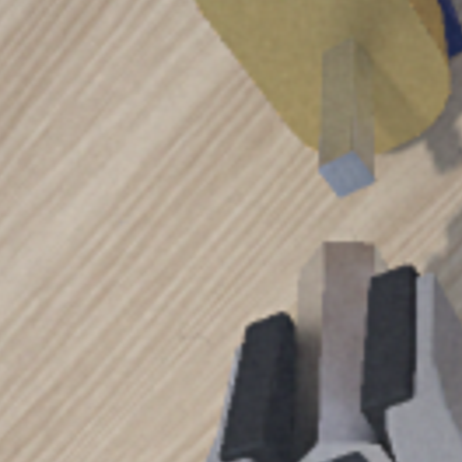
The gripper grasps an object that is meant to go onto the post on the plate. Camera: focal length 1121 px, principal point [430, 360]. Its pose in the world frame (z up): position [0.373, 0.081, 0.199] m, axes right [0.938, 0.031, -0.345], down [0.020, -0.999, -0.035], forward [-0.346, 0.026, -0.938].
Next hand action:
Twist the object 4° counterclockwise, as seen from its back end. Move the object 2.7 mm towards the camera. Then guide it straight on.
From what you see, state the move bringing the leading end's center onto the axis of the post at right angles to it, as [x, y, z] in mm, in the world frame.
[0.7, 1.9, 1.8]
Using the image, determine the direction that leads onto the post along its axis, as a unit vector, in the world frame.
[-0.31, 0.72, -0.63]
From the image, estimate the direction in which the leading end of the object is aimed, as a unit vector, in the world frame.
[-0.31, 0.72, -0.63]
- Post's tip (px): [346, 175]
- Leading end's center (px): [347, 273]
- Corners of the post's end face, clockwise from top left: [316, 169], [353, 150], [376, 181], [340, 199]
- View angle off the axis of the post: 35°
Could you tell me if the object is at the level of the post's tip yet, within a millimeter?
No
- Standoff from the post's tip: 19.0 mm
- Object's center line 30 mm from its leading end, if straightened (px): [346, 437]
